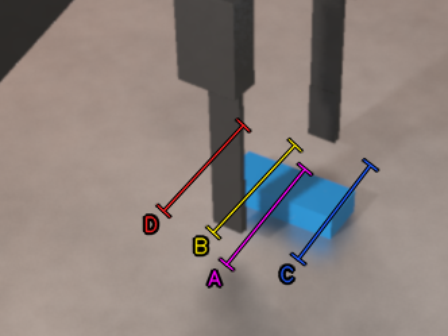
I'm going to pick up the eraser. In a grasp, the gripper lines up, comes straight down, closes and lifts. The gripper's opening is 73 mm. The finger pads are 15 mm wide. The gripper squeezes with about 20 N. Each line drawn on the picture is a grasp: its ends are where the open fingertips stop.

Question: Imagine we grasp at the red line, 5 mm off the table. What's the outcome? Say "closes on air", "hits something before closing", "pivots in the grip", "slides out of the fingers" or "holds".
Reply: closes on air
